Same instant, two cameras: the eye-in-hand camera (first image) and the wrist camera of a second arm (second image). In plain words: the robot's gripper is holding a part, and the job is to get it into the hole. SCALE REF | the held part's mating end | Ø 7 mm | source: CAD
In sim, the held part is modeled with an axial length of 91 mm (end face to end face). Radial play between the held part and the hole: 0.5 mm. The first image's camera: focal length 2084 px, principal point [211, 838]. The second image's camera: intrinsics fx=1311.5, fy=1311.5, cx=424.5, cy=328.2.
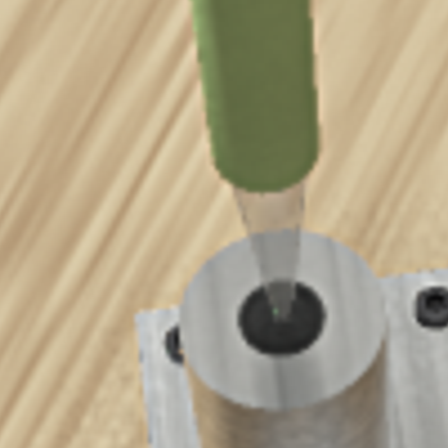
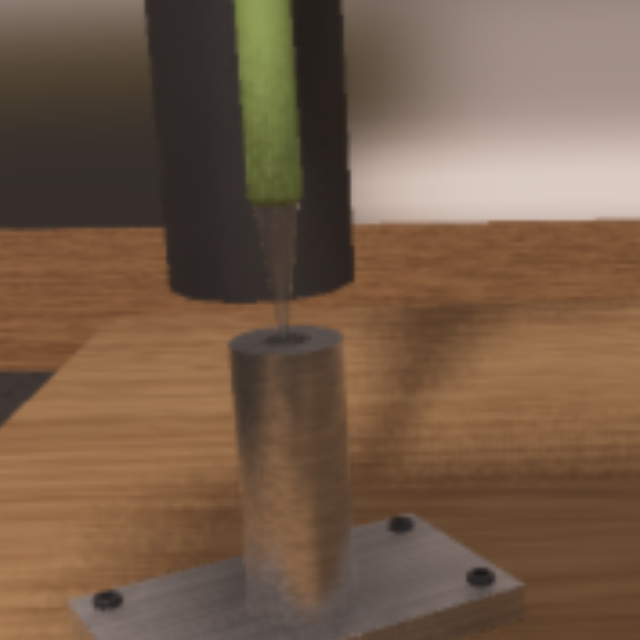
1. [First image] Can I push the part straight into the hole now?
Yes. It's lined up and straight, so slide it straight in.
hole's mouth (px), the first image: [281, 318]
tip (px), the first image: [282, 314]
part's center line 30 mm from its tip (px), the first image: [259, 88]
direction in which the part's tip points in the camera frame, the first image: [0.09, 0.33, 0.94]
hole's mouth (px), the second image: [286, 339]
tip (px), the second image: [284, 338]
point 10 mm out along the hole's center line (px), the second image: [282, 278]
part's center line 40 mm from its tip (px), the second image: [268, 87]
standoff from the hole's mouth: 0.2 mm
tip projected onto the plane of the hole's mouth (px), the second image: [284, 339]
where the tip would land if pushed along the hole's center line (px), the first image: [282, 315]
